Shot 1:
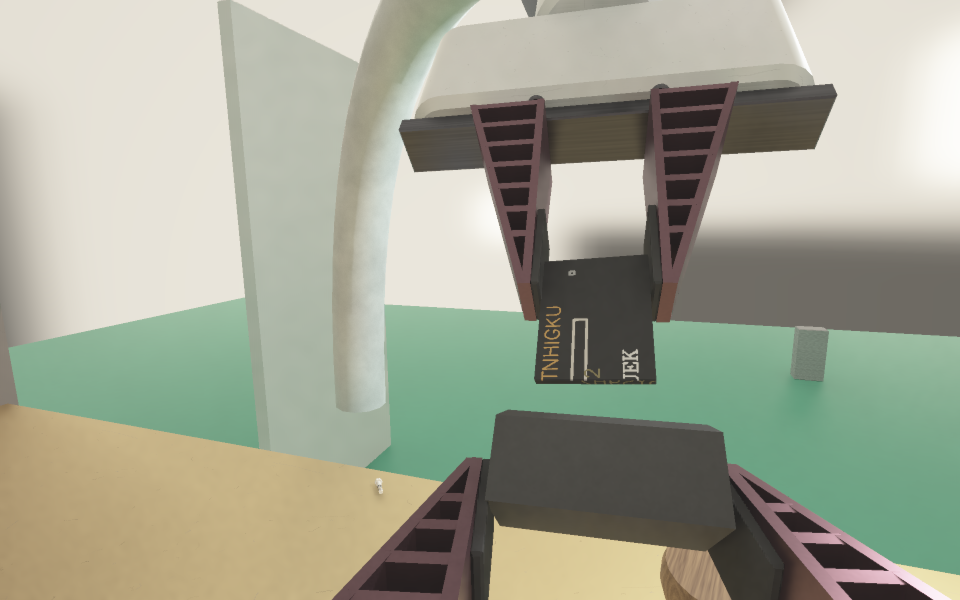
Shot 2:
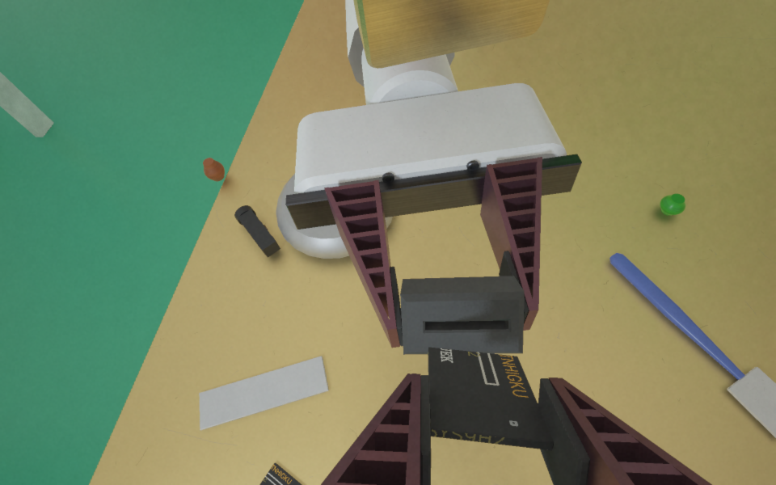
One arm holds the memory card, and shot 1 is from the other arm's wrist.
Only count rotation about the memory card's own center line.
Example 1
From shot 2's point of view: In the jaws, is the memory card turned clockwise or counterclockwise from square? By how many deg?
5° clockwise
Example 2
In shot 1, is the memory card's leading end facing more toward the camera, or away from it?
Toward
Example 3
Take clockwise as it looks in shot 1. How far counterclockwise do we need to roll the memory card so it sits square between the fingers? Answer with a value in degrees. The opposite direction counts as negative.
-5
